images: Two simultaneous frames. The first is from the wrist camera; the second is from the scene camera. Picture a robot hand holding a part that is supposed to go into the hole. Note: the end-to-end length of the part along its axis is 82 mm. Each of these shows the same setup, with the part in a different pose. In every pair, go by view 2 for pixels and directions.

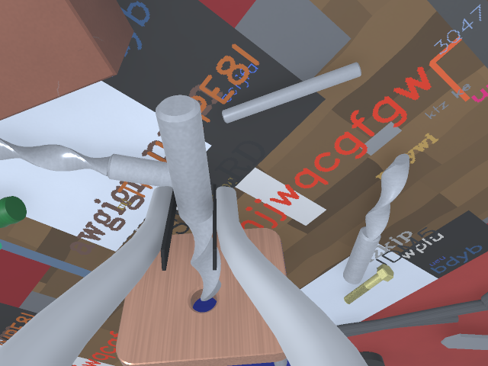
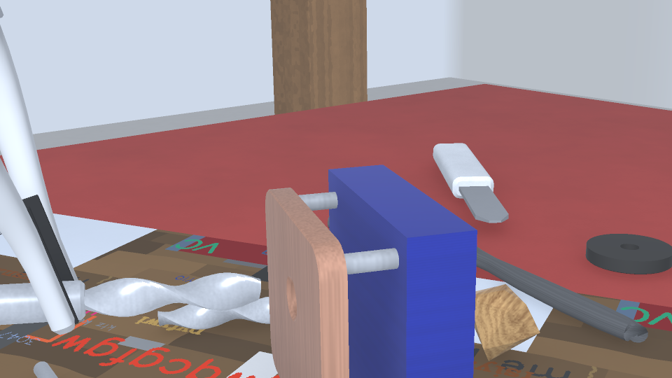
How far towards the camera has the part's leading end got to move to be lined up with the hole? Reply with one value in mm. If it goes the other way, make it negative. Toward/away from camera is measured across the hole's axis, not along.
3

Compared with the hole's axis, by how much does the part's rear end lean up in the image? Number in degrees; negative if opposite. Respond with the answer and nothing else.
3.5

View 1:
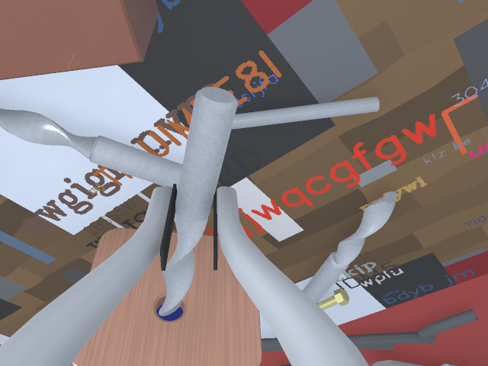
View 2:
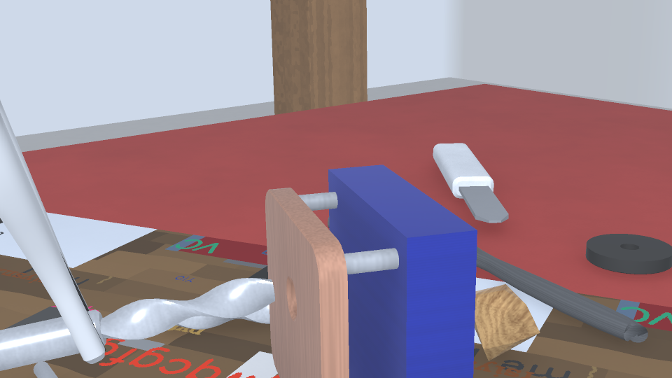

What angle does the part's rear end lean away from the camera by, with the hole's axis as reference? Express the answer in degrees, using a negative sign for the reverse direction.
6.9

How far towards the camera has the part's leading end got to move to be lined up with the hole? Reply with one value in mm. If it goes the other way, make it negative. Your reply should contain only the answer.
-1

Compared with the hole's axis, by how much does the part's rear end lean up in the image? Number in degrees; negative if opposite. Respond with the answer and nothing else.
-5.4

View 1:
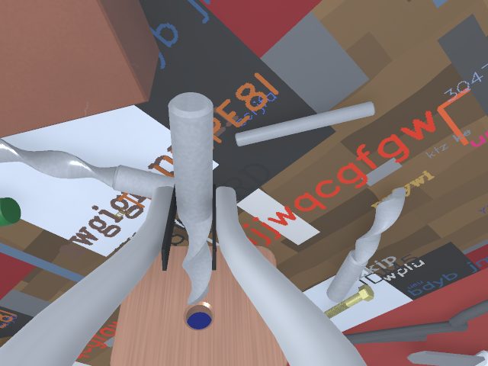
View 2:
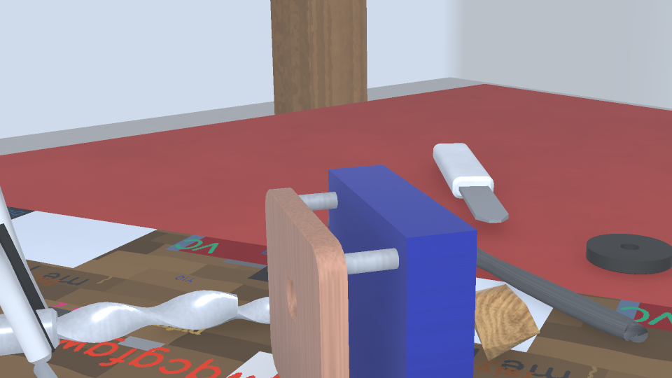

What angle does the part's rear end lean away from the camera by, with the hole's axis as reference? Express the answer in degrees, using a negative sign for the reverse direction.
0.0

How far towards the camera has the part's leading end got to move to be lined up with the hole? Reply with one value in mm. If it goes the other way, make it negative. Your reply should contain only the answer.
0

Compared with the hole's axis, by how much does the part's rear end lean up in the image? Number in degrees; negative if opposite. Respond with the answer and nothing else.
0.0

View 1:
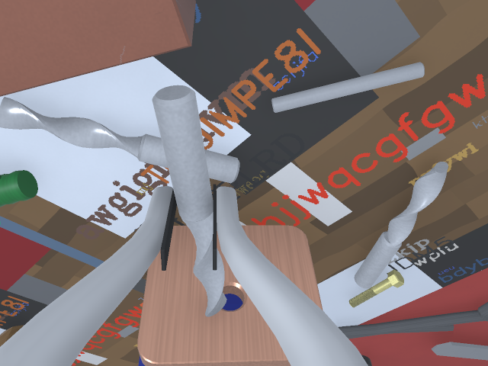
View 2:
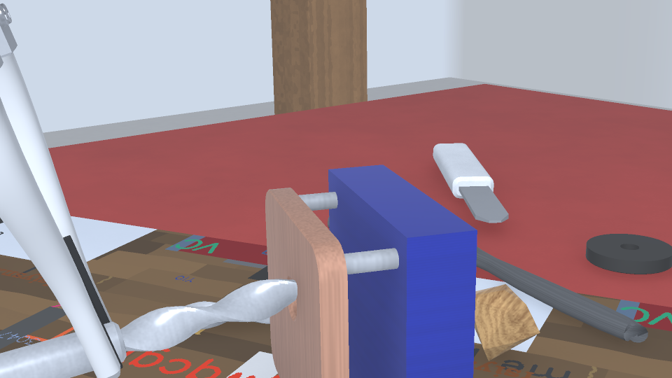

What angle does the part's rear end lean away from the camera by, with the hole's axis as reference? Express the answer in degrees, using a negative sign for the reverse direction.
-4.4

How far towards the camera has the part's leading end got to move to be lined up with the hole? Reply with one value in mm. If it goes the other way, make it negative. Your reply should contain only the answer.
-6

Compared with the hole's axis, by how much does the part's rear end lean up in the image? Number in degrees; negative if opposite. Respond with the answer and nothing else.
-8.8

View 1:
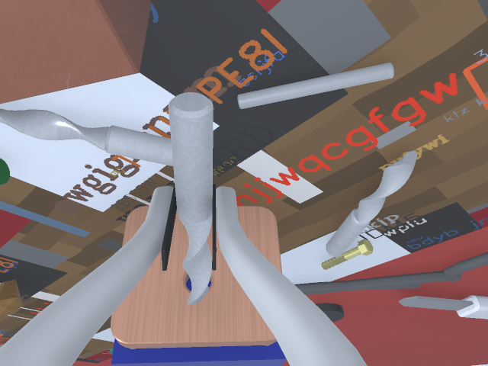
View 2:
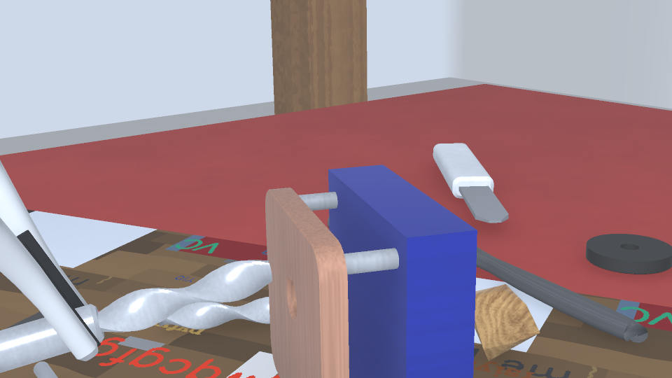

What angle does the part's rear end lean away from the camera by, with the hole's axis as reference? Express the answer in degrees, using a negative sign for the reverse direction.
3.8

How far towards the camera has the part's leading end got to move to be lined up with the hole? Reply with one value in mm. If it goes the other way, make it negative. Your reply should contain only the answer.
-3

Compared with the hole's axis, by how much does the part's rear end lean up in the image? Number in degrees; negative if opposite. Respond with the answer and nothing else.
-9.9

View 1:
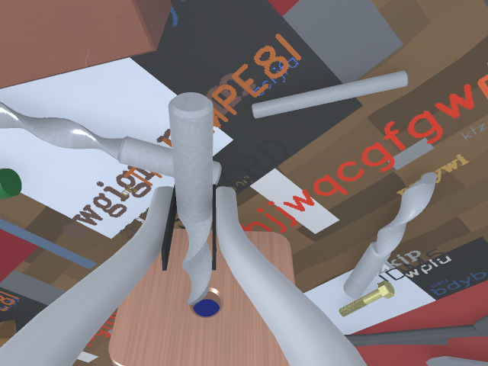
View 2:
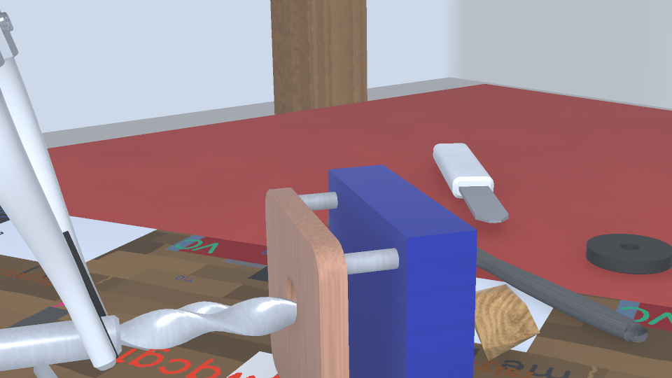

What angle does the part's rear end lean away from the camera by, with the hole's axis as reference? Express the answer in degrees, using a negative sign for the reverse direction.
0.0

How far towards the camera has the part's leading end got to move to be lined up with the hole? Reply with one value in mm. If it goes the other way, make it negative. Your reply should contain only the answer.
-2

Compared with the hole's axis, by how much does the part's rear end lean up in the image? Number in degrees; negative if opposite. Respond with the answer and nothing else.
0.0
